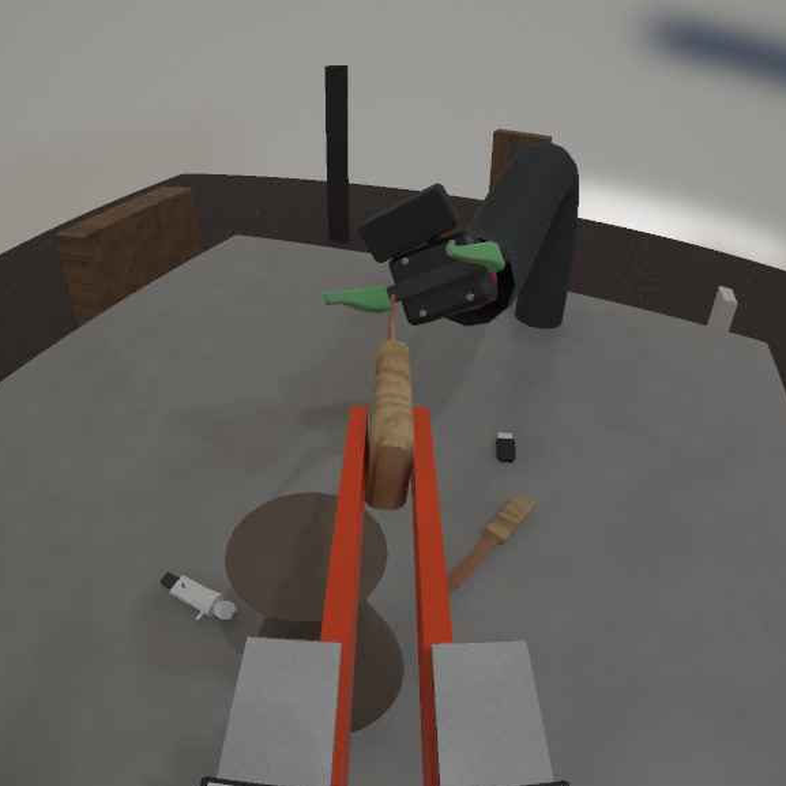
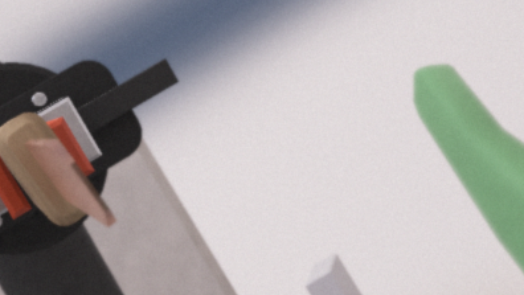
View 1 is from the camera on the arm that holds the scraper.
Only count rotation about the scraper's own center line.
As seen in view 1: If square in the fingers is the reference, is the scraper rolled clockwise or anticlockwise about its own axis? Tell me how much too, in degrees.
6 degrees clockwise

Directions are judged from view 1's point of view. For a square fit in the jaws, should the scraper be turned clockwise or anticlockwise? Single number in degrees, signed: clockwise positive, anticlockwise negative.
-6

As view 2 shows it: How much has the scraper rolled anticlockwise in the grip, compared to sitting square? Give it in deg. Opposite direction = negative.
6

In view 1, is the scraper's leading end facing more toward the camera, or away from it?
Away
